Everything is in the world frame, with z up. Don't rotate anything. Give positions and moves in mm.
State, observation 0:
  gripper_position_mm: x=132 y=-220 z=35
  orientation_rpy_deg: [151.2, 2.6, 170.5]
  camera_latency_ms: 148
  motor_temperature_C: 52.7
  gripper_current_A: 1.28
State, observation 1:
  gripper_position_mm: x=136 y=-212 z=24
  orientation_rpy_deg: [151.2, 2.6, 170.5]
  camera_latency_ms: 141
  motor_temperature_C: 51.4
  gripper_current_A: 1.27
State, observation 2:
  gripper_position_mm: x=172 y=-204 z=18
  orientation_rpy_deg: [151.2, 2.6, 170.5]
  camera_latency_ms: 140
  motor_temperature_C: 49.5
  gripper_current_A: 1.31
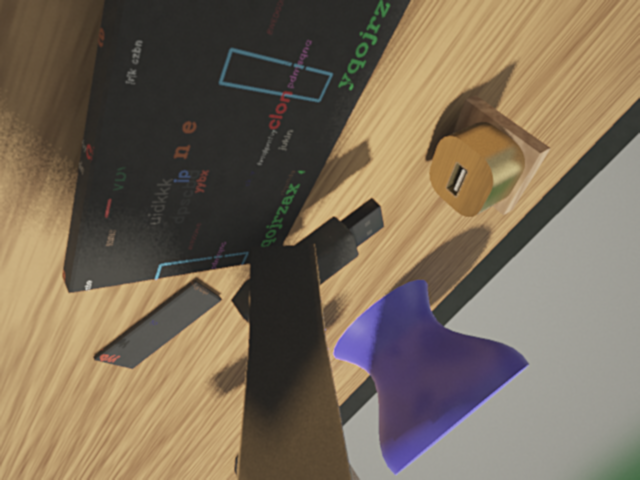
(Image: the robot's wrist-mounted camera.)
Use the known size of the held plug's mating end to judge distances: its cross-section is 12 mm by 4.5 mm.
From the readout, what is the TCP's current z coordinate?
18
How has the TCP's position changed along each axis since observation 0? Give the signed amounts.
x=40 y=16 z=-17
